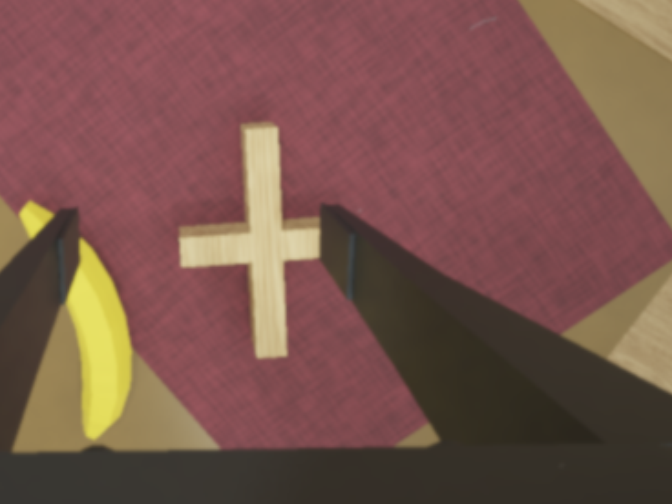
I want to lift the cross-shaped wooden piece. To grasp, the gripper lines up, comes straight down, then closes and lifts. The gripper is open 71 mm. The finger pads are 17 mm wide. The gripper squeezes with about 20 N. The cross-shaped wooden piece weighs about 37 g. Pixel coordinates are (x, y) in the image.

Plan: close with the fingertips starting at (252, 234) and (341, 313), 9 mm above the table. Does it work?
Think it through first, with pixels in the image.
Way in: a finger hits the cross-shaped wooden piece at (251, 243).
Answer: No.
